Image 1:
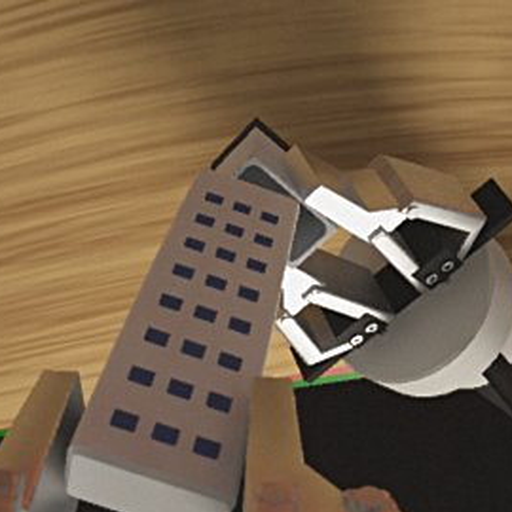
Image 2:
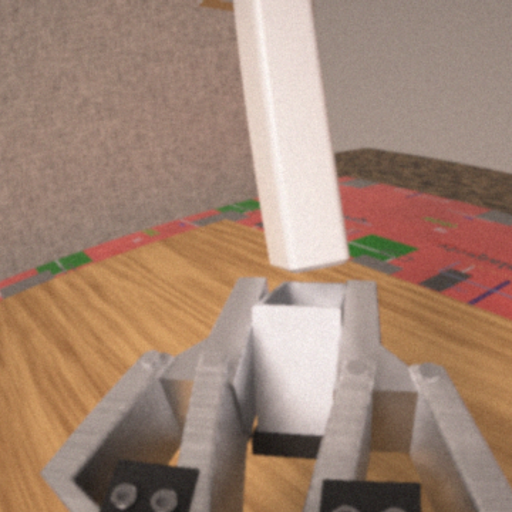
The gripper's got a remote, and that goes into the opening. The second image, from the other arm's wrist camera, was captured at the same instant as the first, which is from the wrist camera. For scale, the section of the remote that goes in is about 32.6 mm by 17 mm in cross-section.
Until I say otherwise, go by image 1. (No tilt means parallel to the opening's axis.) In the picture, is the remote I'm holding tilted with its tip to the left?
No
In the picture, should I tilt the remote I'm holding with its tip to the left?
Yes
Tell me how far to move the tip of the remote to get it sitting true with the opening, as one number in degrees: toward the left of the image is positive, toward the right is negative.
6°
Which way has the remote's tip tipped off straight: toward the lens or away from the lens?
Toward the lens, by 8°.
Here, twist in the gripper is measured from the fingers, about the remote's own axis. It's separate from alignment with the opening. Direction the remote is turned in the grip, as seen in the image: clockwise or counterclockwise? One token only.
clockwise
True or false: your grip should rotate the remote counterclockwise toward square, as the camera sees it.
True
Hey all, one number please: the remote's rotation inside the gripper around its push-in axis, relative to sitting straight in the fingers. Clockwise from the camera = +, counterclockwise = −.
17°
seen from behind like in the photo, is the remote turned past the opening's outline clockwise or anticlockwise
anticlockwise
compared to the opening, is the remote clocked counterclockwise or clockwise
counterclockwise
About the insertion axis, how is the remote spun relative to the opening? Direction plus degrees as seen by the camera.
CCW 23°
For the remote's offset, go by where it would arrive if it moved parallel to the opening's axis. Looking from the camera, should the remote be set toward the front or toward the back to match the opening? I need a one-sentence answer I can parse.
It should be set toward the back.
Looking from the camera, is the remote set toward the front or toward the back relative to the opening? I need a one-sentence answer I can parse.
It is set toward the front.
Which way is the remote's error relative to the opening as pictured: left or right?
Left
